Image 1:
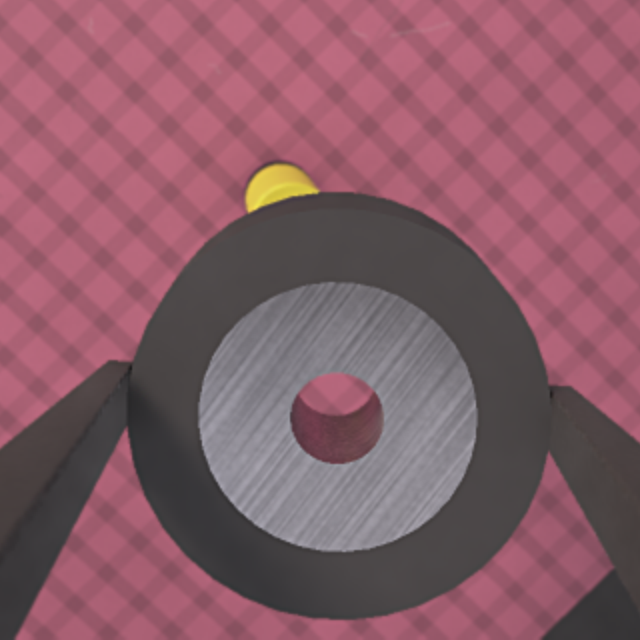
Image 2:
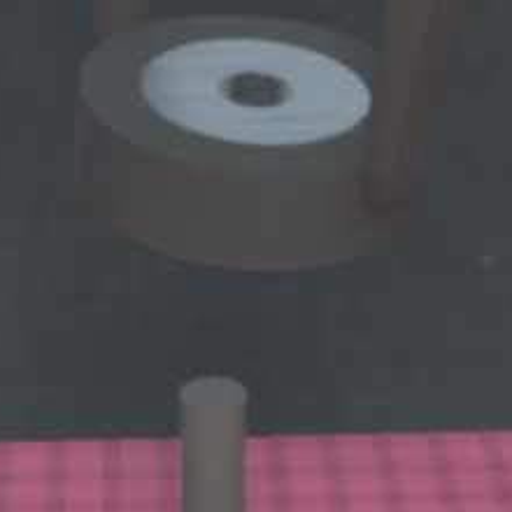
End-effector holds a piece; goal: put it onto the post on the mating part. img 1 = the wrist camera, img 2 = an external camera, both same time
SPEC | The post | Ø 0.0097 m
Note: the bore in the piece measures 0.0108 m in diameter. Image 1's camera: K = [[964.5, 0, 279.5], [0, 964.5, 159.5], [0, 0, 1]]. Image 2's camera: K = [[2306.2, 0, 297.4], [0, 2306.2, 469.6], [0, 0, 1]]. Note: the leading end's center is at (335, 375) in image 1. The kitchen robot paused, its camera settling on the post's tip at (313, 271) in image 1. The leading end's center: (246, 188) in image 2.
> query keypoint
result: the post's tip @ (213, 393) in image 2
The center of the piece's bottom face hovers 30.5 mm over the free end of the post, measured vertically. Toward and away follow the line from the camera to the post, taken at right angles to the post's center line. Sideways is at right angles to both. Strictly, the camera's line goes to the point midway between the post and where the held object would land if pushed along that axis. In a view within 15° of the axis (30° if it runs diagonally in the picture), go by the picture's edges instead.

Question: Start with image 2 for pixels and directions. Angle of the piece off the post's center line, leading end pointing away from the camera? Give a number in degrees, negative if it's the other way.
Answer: +5
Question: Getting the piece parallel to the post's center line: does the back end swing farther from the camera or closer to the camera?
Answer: Farther
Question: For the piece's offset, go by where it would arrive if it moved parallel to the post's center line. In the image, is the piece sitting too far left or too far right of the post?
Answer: Right
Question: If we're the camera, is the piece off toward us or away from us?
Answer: away from us
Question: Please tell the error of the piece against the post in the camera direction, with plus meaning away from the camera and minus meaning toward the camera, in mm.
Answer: +5.1 mm
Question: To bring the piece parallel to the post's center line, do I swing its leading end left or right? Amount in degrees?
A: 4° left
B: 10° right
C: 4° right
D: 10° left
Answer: C
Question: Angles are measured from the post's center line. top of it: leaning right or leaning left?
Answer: right
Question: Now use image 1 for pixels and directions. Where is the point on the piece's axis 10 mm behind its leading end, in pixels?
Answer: (336, 401)
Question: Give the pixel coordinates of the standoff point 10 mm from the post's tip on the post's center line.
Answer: (320, 286)
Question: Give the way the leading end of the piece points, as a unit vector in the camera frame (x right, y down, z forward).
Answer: [0.04, -0.10, 0.99]
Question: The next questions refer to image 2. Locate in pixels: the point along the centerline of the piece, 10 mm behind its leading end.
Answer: (252, 126)
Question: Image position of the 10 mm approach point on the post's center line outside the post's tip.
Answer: (213, 333)
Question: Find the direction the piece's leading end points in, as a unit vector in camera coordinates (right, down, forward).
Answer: [-0.09, 0.81, 0.58]
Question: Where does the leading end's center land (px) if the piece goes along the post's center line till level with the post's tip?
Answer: (245, 376)
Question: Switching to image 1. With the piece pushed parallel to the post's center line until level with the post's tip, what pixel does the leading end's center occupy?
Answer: (312, 313)
